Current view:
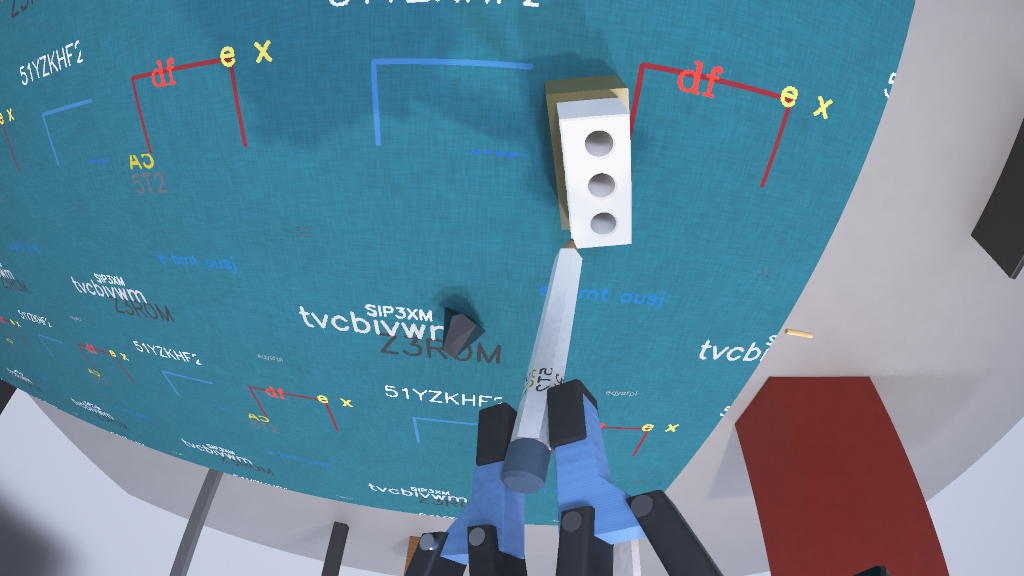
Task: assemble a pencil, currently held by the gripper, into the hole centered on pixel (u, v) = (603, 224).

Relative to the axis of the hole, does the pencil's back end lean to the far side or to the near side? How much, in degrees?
4° to the near side
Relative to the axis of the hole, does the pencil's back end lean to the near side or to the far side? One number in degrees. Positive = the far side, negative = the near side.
-4
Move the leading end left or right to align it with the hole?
Right
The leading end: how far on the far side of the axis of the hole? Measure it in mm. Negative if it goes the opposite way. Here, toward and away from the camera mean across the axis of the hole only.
-5.3
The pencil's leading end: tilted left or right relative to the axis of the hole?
Right
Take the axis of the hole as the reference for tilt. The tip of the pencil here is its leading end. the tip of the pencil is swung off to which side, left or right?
right
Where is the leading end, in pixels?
(572, 239)
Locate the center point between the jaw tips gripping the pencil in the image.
(537, 406)
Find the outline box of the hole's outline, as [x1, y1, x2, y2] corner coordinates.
[590, 213, 616, 235]
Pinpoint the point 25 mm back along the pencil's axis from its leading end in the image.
(565, 274)
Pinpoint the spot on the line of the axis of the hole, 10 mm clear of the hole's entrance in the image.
(606, 237)
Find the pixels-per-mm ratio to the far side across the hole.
1.9
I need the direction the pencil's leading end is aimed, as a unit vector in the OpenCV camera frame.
[0.21, -0.61, 0.77]
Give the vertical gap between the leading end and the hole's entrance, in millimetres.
15.4
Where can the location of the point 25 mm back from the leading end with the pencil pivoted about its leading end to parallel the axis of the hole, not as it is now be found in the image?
(576, 277)
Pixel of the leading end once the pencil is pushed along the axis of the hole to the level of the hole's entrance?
(569, 220)
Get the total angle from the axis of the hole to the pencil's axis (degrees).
9
